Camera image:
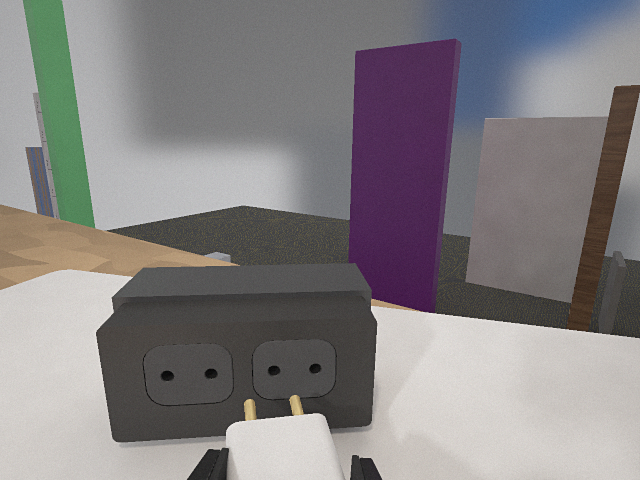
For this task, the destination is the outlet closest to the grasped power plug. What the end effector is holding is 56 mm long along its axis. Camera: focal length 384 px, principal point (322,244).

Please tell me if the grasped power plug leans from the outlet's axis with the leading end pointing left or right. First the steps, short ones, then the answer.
Leading end at (272,400)
30 mm back along its center line: (282,462)
If it were straight, that would be at (270,456)
The difference has a component of 11.8 px right
At about 2.89 px/mm, that's 11.8 / 2.89 = 4.1 mm
Its rear end leans asin(4.1 / 30) = 8° that way, so its leading end points left
Answer: left

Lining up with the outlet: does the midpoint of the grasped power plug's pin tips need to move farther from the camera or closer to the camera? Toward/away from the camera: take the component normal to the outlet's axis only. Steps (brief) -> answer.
Leading end at (272,400), outlet at (294,370)
Gap along the axis ≈ 15.1 mm
Pushed straight in, it lands at (272,378)
Its miss has a component of 7.7 px farther from the camera
Scale that way ≈ 1.9 px/mm
Offset = 7.7 / 1.9 = 4.1 mm
Answer: closer

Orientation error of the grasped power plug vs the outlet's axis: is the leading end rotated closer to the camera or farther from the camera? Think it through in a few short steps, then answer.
Leading end at (272,400)
30 mm back along its center line: (282,462)
If it were straight, that would be at (270,456)
The difference has a component of 7.7 px farther from the camera
At about 2.33 px/mm, that's 7.7 / 2.33 = 3.3 mm
Its rear end leans asin(3.3 / 30) = 6° that way, so its leading end points closer to the camera
Answer: closer

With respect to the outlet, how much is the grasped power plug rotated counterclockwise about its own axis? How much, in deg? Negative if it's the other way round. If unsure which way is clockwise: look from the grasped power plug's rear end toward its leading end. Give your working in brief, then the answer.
Across its leading end, its midline runs from (244,402) to (299,397)
Matched to the outlet, that would run from (244,404) to (299,396)
So it's rolled about 4° clockwise
Answer: -4

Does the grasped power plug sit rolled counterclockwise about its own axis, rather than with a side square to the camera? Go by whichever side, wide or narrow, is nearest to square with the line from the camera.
no

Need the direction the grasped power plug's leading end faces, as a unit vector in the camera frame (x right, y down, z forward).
[-0.24, -0.36, 0.90]

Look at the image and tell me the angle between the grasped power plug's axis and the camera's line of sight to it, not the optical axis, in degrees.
44
